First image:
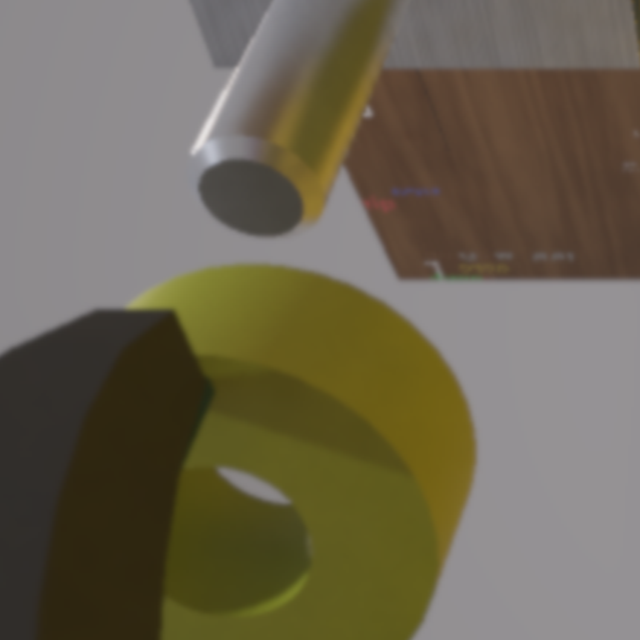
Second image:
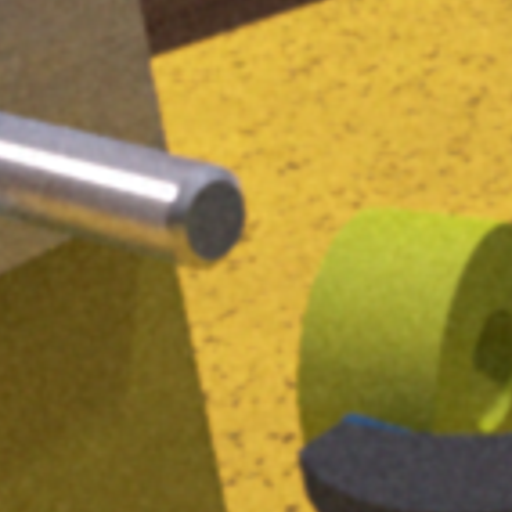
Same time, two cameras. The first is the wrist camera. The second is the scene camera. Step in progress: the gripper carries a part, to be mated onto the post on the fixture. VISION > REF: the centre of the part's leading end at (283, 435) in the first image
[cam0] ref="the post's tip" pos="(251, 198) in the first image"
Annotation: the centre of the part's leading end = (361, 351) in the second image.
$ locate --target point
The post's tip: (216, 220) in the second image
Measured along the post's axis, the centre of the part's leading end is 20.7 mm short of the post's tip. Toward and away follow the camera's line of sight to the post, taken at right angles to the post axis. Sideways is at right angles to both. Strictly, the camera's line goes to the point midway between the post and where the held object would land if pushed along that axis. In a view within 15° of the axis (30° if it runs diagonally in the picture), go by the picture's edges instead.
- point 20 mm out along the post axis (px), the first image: (161, 391)
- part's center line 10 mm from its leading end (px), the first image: (235, 517)
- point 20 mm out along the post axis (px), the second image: (371, 260)
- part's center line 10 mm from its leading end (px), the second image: (464, 365)
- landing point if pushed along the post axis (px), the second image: (201, 305)
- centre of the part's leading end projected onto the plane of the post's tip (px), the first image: (359, 235)

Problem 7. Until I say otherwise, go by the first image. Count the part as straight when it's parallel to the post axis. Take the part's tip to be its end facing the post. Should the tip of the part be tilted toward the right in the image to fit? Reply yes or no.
no

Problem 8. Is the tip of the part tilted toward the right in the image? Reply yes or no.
yes

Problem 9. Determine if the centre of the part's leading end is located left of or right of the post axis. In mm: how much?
right, 8.1 mm

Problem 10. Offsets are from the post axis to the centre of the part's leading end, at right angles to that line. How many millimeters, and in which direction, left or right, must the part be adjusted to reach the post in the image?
8.1 mm, left

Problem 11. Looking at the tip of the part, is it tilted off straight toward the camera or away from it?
Away

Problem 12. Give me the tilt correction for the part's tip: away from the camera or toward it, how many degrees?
Toward the camera, 17°
